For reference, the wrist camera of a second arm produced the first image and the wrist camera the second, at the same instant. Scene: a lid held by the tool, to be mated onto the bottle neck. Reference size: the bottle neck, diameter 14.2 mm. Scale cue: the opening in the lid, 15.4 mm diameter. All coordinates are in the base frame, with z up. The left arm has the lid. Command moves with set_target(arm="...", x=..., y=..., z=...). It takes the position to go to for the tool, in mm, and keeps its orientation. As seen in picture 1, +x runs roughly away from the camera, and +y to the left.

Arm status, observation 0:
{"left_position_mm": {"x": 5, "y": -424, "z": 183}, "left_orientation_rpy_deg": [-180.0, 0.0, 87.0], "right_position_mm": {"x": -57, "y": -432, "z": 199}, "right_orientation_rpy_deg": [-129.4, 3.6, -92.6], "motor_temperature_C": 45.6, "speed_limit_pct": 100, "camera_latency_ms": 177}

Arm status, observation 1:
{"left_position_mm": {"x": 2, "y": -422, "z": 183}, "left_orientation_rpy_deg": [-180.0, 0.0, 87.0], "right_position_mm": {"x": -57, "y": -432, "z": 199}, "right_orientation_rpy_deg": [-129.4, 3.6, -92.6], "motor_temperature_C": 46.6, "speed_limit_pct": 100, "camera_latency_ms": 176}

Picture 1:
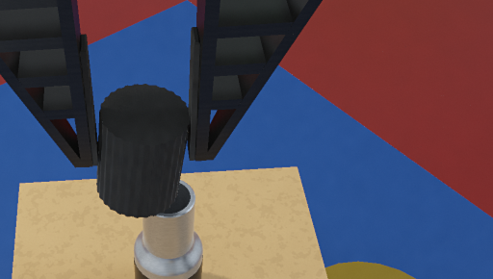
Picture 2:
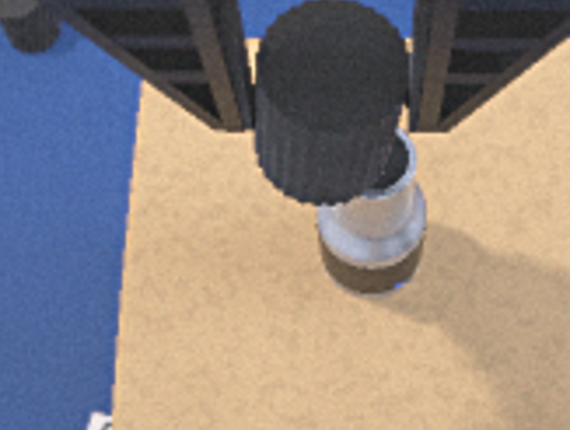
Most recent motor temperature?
46.6 C
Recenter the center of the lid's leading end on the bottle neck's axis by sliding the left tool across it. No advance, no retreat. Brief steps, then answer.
Now at {"x": 2, "y": -422, "z": 183}
Move by {"x": -1, "y": -8, "z": 0}
x: 2 - 1 = 1
y: -422 - 8 = -430
z: 183 + 0 = 183
Answer: set_target(arm="left", x=1, y=-430, z=183)
